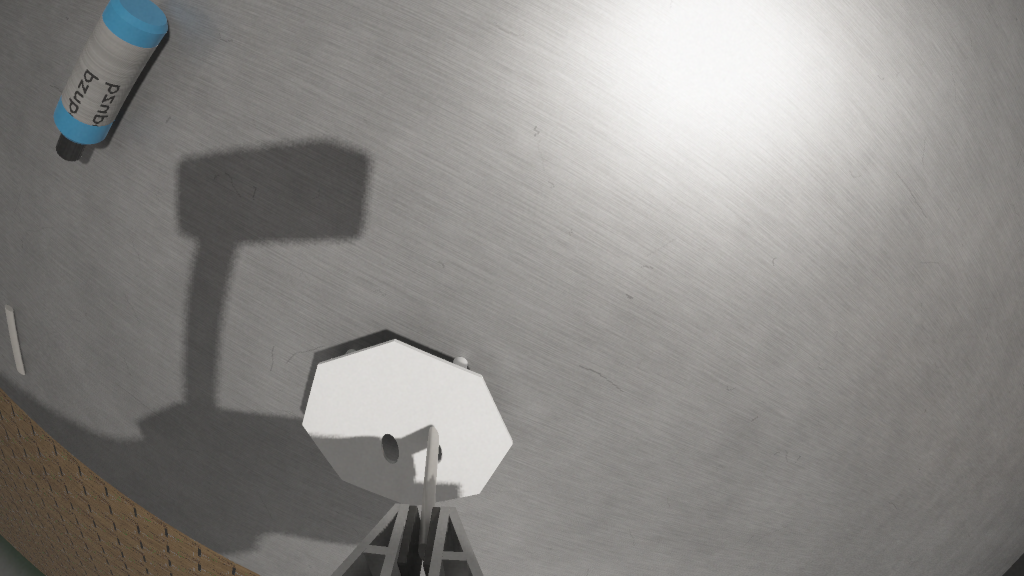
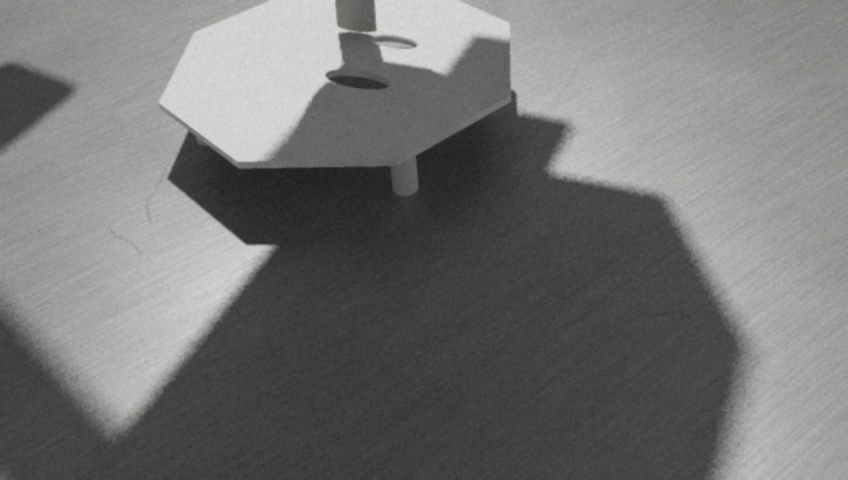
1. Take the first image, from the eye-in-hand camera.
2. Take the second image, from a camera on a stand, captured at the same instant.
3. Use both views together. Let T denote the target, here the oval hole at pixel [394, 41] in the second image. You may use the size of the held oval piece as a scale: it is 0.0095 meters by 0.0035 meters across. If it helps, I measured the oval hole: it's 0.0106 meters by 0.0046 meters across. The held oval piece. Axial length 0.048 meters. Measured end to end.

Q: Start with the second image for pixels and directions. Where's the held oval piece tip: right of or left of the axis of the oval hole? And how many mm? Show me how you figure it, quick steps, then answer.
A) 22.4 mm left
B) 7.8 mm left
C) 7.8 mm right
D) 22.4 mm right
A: Tip at [356, 27], oval hole at [394, 41]
Gap along the axis ≈ 1.6 mm
Pushed straight in, it lands at [357, 34]
Its miss has a component of 35.9 px left
Scale that way ≈ 4.62 px/mm
Offset = 35.9 / 4.62 = 7.8 mm
=> B
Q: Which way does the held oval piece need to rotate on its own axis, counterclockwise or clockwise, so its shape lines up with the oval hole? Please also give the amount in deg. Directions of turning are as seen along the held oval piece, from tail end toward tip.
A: clockwise, 3 deg
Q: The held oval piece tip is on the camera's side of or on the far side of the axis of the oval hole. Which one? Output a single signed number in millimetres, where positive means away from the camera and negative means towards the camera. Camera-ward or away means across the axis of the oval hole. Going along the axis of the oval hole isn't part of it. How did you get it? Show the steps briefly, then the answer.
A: The second image: tip at [356, 27], oval hole at [394, 41]
The first image: tip at [433, 437], oval hole at [435, 453]
Let g be the gap along the axis, d the offset away from the second image's camera, and s the offset to the right in the second image
s ≈ -7.8 mm
In the second image it looks 3.7 mm out along the axis: 0.88 g + 0.48 d + 0.01 s = 3.7
In the first image it looks -5.4 mm out along the axis: 0.7 g - 0.48 d + 0.54 s = -5.4
Solving: g = 1.6 mm, d = 4.9 mm
=> 4.9
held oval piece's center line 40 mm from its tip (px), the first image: [426, 530]
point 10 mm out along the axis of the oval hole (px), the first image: [431, 473]
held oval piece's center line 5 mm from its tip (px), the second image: [355, 5]
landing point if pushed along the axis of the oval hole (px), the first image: [434, 434]
